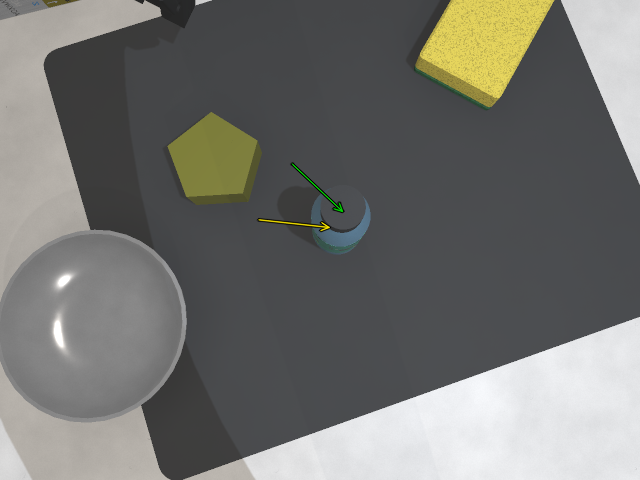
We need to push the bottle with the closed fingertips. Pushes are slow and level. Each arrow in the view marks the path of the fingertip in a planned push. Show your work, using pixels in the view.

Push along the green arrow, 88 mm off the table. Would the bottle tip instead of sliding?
Center of mass: (339, 221)
Path: (292, 164) to (342, 211)
The push is 88 mm up, and the edge of the base is 20 mm past the center of mass.
Tipping takes table friction over about 0.2, and most tables have more.
Answer: Yes
